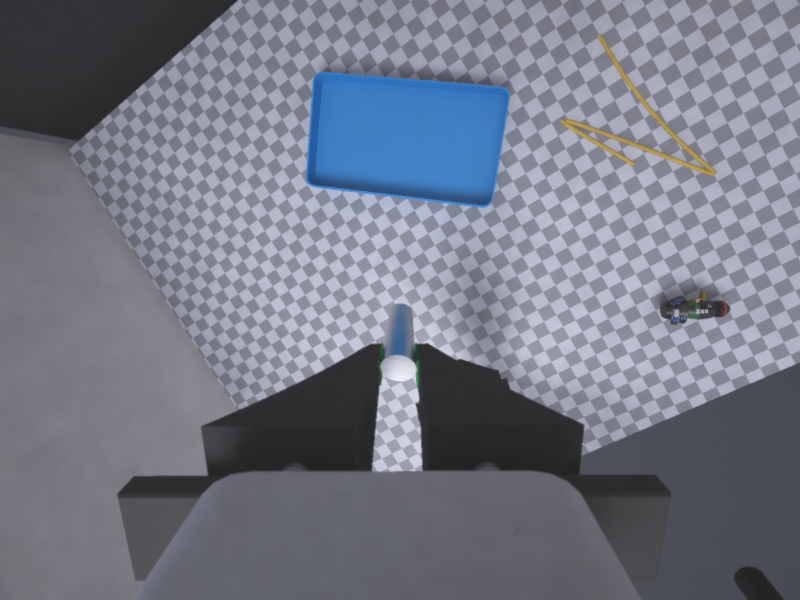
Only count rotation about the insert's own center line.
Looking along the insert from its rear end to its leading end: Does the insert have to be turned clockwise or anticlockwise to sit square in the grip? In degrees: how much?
9.9 deg anticlockwise

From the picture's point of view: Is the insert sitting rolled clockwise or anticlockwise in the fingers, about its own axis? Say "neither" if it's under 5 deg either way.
Clockwise
